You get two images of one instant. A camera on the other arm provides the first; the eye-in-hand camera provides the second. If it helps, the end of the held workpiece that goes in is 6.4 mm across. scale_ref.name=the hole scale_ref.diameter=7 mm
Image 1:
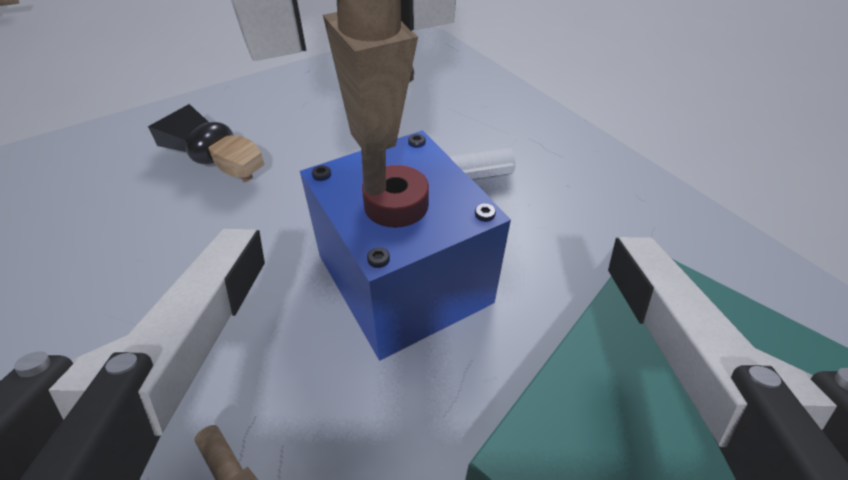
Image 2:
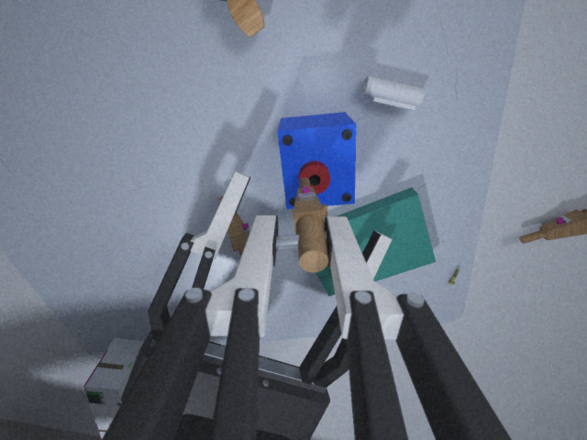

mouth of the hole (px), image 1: (395, 185)
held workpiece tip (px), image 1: (374, 187)
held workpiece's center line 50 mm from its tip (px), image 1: (369, 8)
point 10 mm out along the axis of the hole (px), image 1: (393, 157)
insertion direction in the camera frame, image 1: [-0.01, 0.68, 0.74]
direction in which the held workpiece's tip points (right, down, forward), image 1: [-0.06, 0.64, 0.77]
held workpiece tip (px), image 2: (304, 181)
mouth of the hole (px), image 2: (314, 180)
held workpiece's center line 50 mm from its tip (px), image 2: (310, 230)
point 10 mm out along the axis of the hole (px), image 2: (315, 186)
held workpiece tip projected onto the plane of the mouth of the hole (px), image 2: (304, 180)
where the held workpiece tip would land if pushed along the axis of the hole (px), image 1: (375, 192)
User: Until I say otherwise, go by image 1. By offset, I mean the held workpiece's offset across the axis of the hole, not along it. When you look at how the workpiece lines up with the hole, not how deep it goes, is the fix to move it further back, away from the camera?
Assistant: Yes
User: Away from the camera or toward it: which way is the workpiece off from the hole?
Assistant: toward
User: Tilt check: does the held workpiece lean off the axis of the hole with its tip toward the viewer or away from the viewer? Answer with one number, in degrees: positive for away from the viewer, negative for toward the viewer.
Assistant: 3
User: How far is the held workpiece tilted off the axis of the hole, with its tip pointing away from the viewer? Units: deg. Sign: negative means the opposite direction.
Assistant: 3
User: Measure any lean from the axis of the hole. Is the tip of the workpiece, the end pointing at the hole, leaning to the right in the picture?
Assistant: No
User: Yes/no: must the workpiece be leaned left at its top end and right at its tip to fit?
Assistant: yes
